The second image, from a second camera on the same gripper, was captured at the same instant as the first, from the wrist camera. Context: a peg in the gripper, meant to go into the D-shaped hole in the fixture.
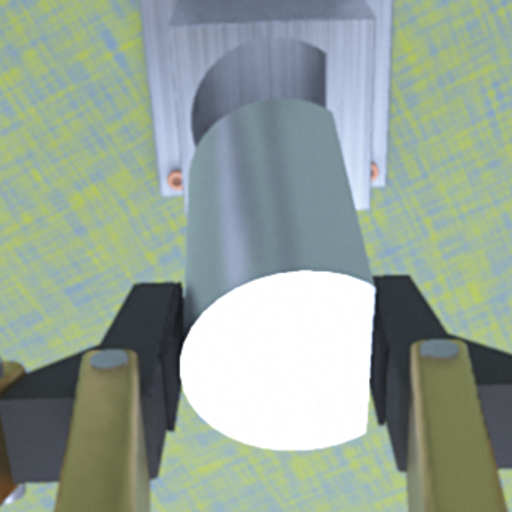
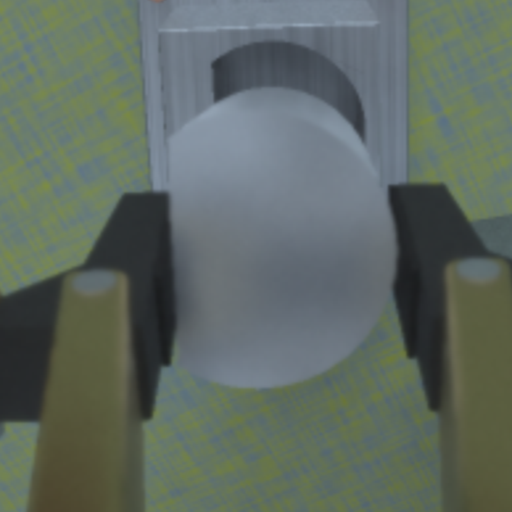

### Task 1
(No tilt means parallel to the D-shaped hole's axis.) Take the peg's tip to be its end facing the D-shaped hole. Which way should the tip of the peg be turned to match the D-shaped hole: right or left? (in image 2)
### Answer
Left
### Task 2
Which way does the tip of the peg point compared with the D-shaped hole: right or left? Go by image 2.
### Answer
Right
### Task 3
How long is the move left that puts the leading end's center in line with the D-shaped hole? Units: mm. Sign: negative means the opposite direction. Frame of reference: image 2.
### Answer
0
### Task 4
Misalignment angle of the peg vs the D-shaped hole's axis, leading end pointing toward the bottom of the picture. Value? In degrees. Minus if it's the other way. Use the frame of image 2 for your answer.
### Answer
9
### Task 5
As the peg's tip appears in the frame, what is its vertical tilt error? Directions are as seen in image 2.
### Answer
Tip tilted down
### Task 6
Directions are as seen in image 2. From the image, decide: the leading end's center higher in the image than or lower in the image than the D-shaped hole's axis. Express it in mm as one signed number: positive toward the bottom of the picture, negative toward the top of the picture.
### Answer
0
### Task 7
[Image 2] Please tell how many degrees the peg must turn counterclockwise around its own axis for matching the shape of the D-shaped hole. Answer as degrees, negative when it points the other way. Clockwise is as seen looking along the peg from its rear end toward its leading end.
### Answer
0
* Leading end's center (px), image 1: [279, 183]
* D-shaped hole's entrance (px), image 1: [275, 123]
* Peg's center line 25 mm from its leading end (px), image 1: [288, 261]
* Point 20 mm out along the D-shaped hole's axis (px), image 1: [278, 154]
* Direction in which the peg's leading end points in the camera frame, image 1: [-0.05, -0.64, 0.76]
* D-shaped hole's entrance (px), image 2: [272, 132]
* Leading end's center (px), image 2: [271, 188]
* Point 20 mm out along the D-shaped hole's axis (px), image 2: [271, 160]
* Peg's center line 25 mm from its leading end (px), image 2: [264, 214]
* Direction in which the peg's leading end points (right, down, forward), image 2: [0.04, -0.20, 0.98]
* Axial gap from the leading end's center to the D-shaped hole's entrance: 36 mm
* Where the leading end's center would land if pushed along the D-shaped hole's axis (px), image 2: [274, 133]
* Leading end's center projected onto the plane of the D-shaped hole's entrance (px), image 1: [273, 123]
